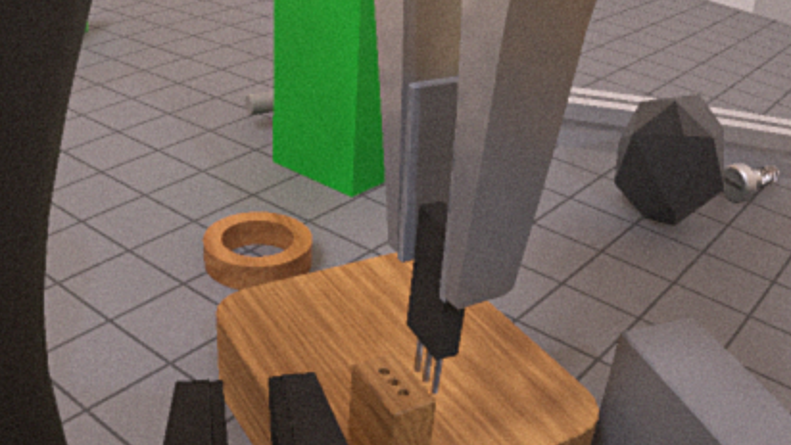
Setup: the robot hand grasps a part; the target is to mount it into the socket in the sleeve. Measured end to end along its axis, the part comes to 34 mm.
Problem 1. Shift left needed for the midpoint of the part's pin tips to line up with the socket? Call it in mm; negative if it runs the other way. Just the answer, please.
6
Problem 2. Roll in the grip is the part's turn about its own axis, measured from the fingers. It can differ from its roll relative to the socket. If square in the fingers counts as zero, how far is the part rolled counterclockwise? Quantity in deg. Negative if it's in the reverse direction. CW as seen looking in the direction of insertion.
-4
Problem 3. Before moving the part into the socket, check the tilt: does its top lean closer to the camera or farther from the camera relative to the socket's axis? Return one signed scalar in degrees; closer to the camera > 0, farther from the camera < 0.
-1
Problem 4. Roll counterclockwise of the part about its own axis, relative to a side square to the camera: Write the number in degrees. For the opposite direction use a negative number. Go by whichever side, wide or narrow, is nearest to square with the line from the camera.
33
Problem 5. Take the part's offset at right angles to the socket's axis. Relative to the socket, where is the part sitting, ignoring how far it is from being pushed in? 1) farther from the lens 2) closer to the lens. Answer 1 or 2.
2
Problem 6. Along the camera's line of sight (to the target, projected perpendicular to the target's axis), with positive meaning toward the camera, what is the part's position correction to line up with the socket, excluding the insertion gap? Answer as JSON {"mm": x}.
{"mm": -1}
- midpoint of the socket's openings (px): (393, 381)
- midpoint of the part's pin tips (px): (425, 380)
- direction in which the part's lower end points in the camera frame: [-0.04, 0.86, 0.51]
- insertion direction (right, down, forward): [-0.02, 0.86, 0.52]
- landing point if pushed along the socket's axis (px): (424, 387)
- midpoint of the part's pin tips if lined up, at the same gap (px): (394, 374)
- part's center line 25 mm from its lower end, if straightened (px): (439, 265)
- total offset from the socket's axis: 6 mm
